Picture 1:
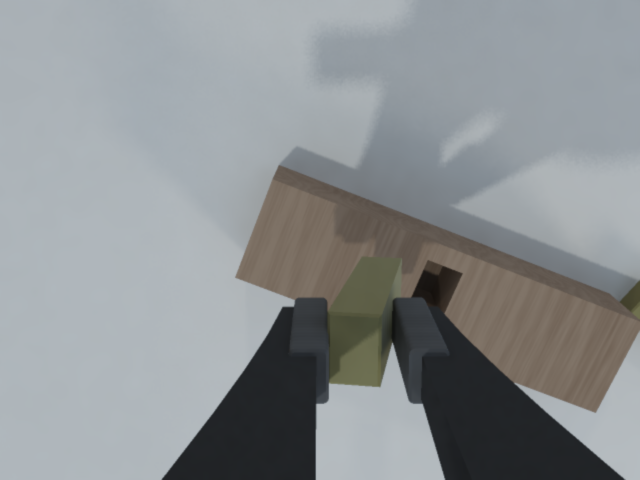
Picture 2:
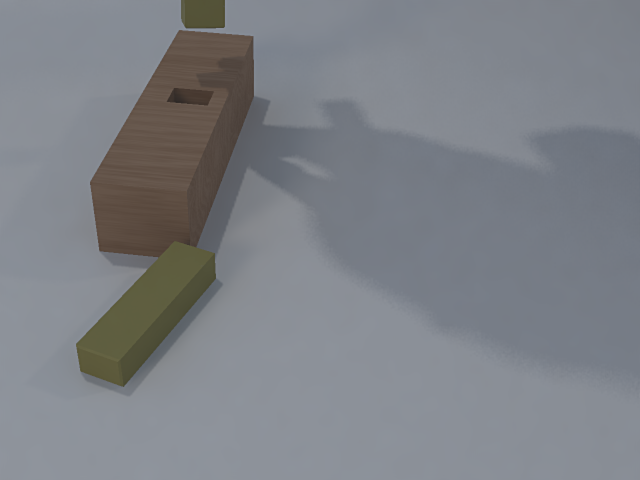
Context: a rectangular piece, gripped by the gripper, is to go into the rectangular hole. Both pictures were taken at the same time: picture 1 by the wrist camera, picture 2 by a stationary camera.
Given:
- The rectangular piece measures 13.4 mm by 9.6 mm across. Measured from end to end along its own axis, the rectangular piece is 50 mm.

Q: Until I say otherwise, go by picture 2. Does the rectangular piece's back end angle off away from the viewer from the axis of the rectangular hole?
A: Yes
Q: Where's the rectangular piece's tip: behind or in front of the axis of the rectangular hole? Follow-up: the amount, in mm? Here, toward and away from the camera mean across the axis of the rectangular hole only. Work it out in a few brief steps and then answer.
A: Picture 2: tip at [202, 25], rectangular hole at [190, 96]
Picture 1: tip at [381, 284], rectangular hole at [434, 289]
Let g be the gap along the axis, d the offset away from picture 2's camera, and s the offset to the right in picture 2
s ≈ 5.4 mm
In picture 2 it looks 23.8 mm out along the axis: 0.88 g + 0.47 d = 23.8
In picture 1 it looks -11.2 mm across the axis (right is positive): -0.85 d + 0.52 s = -11.2
Solving: g = 18.2 mm, d = 16.5 mm
Final answer: 16.5 mm behind
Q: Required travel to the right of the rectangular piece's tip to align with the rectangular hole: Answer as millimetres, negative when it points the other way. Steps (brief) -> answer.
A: Tip at [202, 25], rectangular hole at [190, 96]
Gap along the axis ≈ 18.2 mm
Pushed straight in, it lands at [205, 73]
Its miss has a component of 15.7 px to the right
Scale that way ≈ 2.93 px/mm
Offset = 15.7 / 2.93 = 5.4 mm
Final answer: -5.4
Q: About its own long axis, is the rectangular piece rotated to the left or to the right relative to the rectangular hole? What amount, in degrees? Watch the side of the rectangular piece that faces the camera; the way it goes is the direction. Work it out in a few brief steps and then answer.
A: Across its tip, its midline runs from [184, 25] to [221, 24]
Matched to the rectangular hole, that would run from [184, 23] to [220, 26]
So it's rolled about 21° to the right
Final answer: 21° right
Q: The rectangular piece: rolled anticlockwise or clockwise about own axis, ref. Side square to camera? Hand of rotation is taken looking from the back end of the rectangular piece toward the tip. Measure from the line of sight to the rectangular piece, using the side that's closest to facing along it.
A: Anticlockwise
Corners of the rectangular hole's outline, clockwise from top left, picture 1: [427, 259], [462, 273], [441, 319], [407, 306]
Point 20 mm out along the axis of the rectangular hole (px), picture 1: [446, 315]
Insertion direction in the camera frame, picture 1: [0.01, -0.24, 0.97]
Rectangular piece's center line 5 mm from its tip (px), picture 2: [202, 10]
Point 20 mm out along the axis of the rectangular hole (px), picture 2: [187, 41]
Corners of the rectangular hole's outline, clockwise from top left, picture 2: [174, 87], [214, 91], [207, 105], [166, 101]
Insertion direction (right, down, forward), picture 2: [-0.03, 0.80, 0.60]
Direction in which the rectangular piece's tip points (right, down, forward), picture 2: [-0.05, 0.89, 0.45]
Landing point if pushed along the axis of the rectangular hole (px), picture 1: [376, 263]
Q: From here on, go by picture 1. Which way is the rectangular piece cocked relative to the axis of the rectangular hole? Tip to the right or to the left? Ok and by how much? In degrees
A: 8° right
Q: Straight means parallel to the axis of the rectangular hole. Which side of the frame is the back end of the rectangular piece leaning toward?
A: Left
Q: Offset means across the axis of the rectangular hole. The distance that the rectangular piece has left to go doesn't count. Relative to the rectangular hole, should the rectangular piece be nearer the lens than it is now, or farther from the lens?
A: Farther
